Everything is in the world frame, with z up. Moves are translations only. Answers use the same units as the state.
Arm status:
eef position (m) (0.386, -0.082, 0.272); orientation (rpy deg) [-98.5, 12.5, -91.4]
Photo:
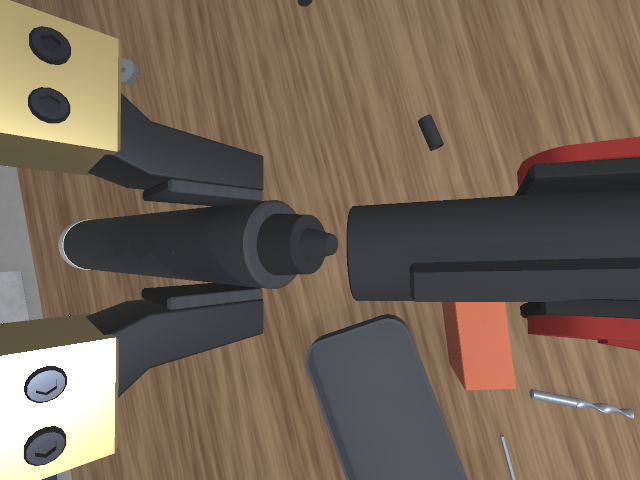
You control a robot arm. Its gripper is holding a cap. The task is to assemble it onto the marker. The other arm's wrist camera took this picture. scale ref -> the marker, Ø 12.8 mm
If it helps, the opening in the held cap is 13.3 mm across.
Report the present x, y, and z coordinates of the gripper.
(0.386, -0.082, 0.272)
